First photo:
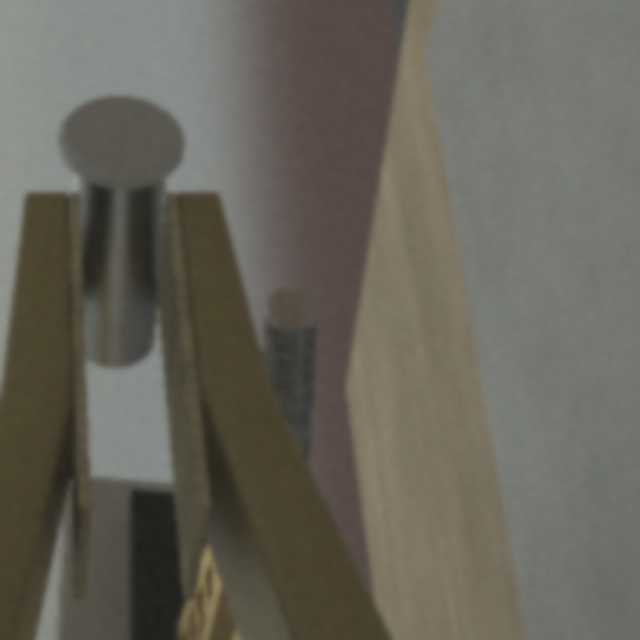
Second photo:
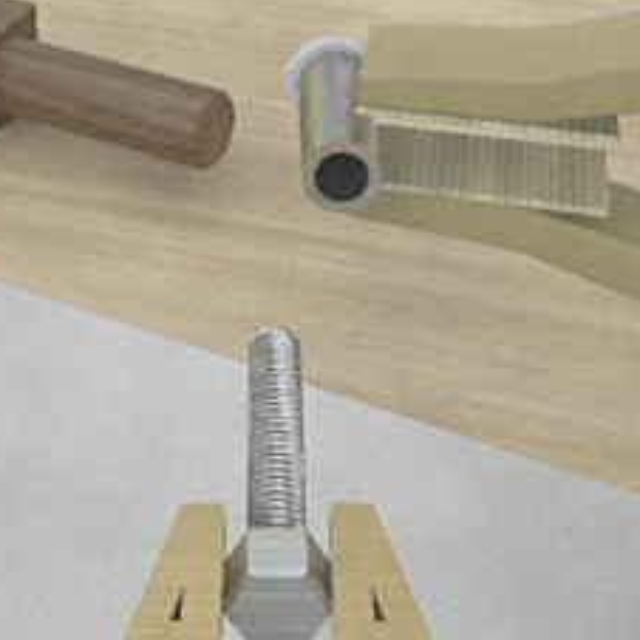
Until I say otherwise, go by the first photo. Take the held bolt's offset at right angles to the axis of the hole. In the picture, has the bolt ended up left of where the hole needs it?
No

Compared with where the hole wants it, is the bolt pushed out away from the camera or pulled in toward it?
Pushed out

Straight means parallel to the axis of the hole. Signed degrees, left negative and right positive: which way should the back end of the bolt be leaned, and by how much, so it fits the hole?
-3.8°
